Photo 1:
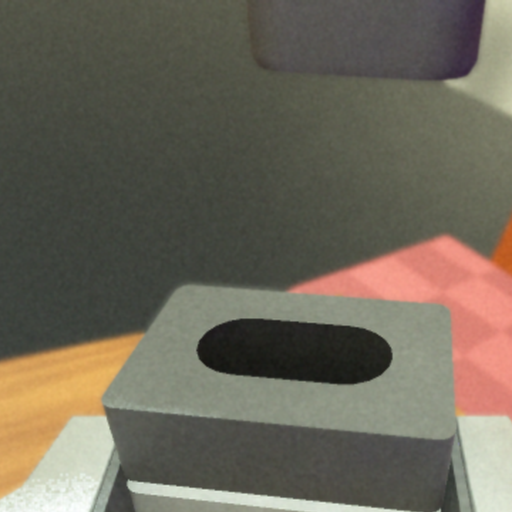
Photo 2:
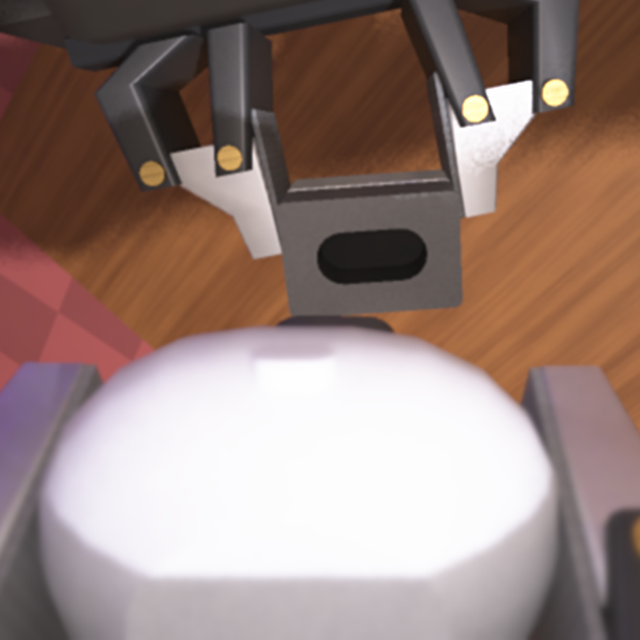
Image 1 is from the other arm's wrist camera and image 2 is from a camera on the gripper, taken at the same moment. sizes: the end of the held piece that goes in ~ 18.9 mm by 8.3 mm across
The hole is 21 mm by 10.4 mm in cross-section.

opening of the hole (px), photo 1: [294, 348]
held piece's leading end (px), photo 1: [361, 66]
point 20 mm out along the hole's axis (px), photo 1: [286, 162]
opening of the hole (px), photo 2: [372, 256]
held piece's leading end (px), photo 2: [334, 339]
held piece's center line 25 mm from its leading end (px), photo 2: [320, 434]
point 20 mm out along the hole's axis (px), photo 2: [371, 295]
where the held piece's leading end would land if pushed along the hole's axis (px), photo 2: [342, 278]
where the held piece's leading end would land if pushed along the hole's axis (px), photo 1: [353, 332]
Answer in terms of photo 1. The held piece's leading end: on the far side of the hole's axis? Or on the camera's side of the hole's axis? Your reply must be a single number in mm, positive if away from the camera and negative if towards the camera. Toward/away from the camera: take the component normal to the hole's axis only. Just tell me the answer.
+3.0
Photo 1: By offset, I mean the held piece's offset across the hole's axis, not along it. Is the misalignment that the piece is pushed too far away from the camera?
Yes
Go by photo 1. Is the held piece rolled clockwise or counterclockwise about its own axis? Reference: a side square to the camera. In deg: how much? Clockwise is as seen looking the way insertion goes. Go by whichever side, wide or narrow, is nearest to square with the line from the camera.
10 degrees clockwise
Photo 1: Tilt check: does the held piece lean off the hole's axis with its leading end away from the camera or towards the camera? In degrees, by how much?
0 degrees
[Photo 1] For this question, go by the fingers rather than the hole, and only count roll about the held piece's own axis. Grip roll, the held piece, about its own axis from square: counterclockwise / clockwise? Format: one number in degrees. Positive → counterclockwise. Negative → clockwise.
0
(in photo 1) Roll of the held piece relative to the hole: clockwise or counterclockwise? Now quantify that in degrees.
5 degrees clockwise
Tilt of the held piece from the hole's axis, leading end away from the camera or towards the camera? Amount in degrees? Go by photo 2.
0 degrees
